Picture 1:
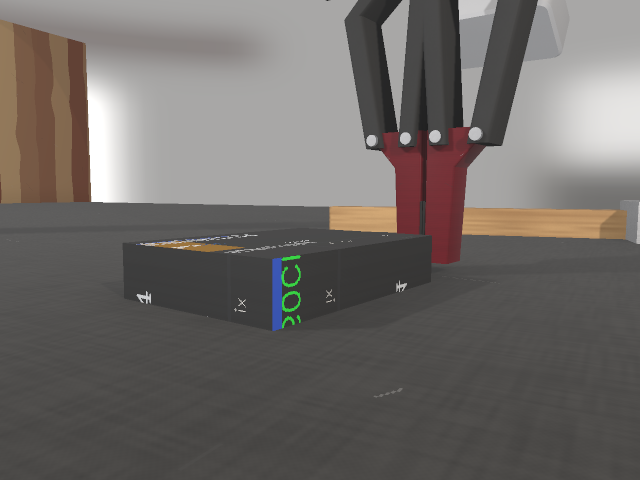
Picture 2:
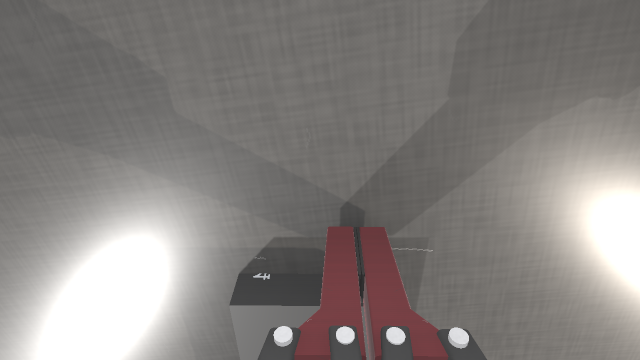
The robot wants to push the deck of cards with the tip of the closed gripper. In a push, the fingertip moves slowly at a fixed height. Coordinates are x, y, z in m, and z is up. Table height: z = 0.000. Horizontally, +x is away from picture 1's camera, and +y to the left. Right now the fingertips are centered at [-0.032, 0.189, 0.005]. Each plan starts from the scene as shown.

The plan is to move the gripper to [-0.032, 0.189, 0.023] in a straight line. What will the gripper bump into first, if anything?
Nothing

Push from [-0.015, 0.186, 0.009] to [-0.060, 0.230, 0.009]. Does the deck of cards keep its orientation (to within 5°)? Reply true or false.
true

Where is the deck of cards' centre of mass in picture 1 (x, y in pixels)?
[291, 264]

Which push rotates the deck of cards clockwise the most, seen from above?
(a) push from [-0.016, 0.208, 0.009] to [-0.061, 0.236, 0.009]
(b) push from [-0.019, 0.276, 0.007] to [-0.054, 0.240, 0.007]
(b)

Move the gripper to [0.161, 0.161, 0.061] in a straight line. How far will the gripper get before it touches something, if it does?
All the way

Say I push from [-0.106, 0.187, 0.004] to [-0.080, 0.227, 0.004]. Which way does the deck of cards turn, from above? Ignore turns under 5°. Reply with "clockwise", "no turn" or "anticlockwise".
no turn
